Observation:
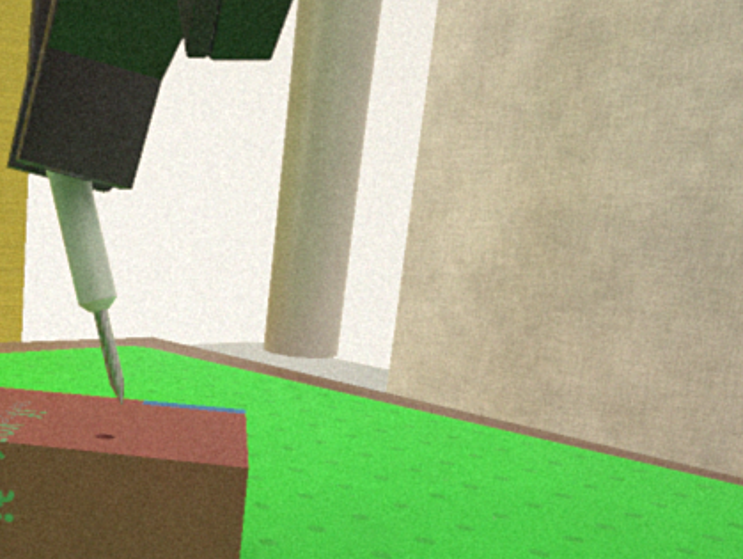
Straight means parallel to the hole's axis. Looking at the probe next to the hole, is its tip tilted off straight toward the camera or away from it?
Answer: Its tip is tilted off toward the camera.
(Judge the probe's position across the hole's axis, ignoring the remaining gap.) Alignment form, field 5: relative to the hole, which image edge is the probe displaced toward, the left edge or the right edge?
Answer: Right edge
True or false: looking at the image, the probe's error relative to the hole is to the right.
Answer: True
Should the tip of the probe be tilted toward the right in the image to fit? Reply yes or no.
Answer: no
